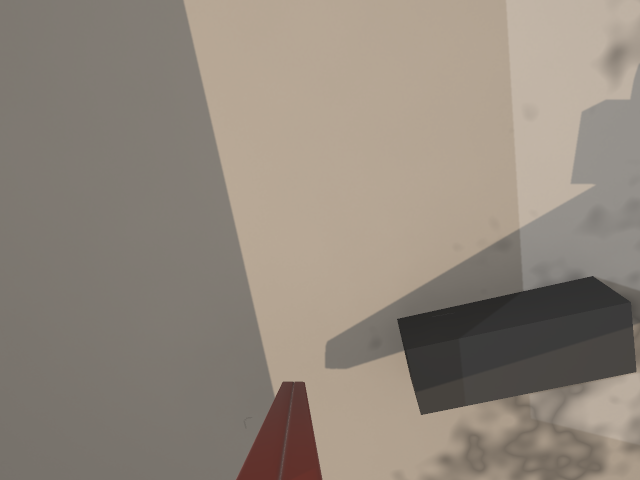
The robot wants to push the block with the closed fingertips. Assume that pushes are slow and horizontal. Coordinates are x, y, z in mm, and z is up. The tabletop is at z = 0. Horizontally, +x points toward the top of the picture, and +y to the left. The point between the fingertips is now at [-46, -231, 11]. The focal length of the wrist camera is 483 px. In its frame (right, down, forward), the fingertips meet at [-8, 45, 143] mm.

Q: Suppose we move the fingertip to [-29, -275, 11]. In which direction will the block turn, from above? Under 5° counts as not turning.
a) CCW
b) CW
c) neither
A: b
